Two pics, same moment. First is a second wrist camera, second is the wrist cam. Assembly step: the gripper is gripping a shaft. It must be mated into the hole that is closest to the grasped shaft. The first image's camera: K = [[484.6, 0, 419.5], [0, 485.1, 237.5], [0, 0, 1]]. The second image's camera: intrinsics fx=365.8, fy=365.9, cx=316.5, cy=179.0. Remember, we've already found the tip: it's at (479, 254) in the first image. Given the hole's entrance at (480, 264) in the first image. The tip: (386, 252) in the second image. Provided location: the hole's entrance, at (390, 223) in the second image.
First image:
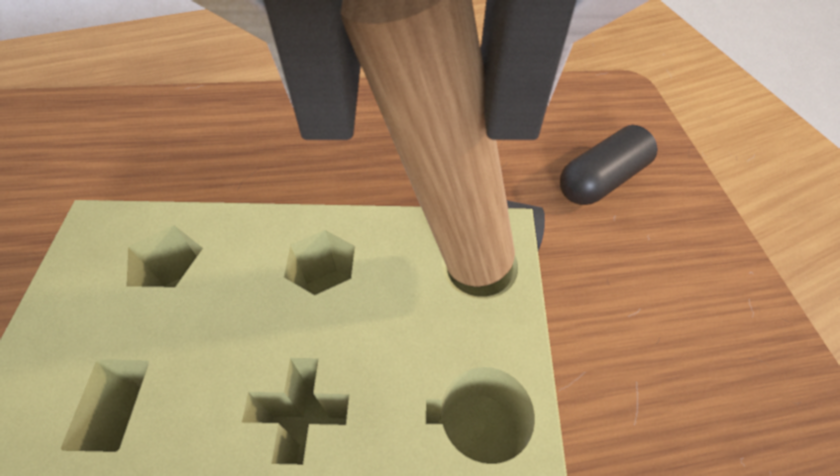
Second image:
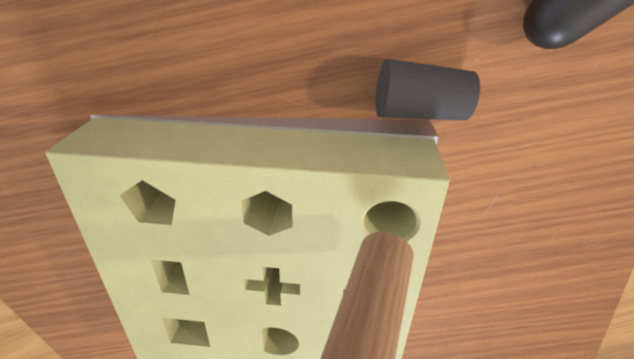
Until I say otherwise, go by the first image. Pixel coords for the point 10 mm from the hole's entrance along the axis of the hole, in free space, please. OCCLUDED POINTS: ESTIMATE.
(483, 248)

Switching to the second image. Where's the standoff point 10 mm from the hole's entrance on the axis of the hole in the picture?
(392, 240)

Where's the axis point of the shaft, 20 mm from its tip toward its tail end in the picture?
(376, 291)

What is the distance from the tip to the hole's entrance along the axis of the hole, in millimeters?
12.8 mm

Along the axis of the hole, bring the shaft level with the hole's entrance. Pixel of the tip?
(384, 230)

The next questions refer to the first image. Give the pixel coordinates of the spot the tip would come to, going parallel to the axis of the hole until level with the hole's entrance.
(475, 275)

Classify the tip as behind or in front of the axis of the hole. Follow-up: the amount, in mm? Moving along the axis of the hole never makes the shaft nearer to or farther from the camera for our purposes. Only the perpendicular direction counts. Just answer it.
in front, 4.2 mm

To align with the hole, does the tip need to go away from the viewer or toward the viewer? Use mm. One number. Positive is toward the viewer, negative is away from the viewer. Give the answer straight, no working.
-4.2

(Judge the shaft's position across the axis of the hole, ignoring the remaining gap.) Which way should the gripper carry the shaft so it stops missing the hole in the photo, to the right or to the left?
It should carry it to the right.

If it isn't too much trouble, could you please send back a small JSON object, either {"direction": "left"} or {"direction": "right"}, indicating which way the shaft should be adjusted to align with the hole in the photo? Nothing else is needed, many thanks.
{"direction": "right"}

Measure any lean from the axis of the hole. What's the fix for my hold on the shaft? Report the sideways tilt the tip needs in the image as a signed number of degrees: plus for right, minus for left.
-14°

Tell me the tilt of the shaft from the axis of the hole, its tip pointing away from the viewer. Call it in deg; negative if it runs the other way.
5

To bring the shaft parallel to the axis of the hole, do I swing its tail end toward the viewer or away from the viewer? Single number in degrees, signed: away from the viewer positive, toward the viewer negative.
5
